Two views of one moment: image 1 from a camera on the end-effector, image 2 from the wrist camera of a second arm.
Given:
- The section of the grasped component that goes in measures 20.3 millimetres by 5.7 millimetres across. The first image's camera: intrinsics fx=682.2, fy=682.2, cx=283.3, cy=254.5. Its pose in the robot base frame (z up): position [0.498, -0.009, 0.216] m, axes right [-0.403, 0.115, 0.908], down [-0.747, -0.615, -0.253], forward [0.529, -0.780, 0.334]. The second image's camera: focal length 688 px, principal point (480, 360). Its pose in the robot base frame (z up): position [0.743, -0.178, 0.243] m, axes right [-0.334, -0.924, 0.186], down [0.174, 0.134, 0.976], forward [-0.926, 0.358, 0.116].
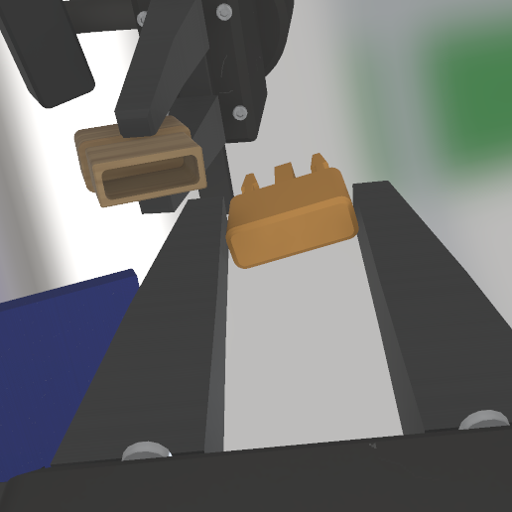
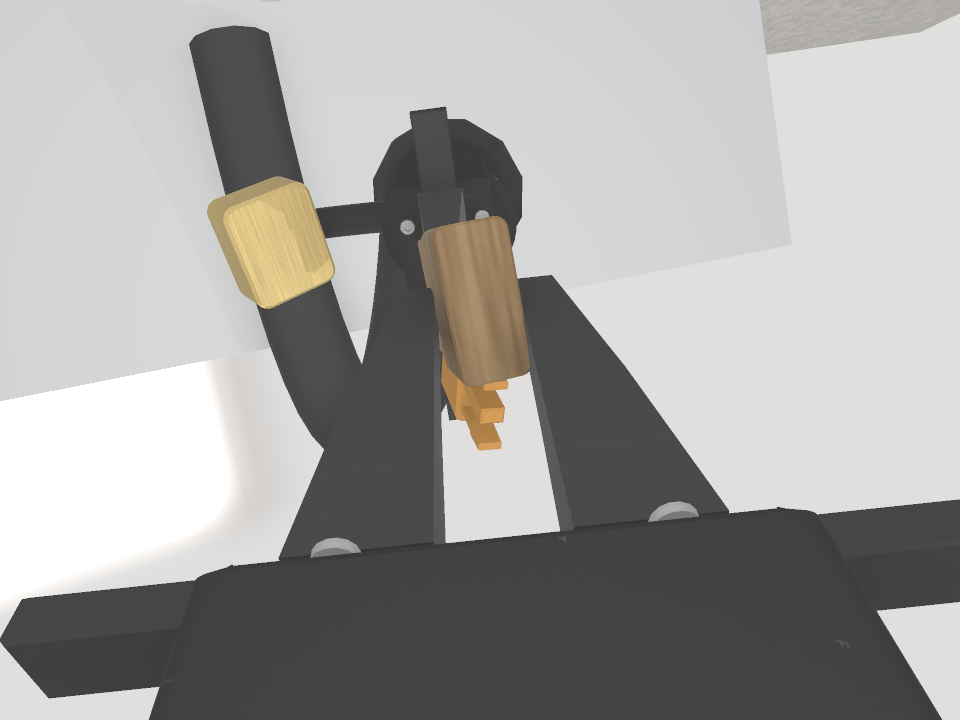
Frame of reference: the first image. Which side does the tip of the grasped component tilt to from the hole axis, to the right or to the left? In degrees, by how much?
Right, 18 deg
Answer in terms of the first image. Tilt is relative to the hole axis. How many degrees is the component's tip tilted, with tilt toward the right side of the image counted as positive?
18°
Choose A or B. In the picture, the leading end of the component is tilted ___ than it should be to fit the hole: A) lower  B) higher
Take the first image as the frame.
B
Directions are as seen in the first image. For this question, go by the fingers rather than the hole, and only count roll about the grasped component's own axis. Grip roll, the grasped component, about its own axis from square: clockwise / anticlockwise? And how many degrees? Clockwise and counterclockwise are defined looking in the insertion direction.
Anticlockwise, 12 deg
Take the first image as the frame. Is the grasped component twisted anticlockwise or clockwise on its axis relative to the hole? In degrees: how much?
Anticlockwise, 12 deg
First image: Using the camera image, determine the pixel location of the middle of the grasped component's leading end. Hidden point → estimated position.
(285, 175)
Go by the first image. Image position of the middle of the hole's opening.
(151, 177)
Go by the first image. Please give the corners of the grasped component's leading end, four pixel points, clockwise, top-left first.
(245, 175), (320, 152), (326, 175), (252, 197)
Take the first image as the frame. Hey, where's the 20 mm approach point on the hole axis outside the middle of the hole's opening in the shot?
(169, 201)
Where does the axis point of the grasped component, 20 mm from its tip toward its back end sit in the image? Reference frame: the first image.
(288, 203)
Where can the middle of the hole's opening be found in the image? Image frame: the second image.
(451, 292)
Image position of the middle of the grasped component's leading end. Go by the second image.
(492, 416)
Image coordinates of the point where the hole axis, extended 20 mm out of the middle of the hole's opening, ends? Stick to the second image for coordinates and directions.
(437, 288)
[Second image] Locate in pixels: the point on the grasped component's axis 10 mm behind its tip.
(482, 395)
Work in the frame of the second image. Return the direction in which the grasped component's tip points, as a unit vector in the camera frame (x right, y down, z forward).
[0.24, 0.45, -0.86]
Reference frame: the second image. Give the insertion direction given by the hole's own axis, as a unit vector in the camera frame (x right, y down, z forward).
[0.20, 0.15, -0.97]
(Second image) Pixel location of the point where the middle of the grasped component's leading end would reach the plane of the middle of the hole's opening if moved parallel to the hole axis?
(496, 420)
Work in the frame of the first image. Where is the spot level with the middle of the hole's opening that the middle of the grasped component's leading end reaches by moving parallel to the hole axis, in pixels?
(280, 171)
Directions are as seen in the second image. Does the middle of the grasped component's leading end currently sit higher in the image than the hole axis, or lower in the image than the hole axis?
Lower
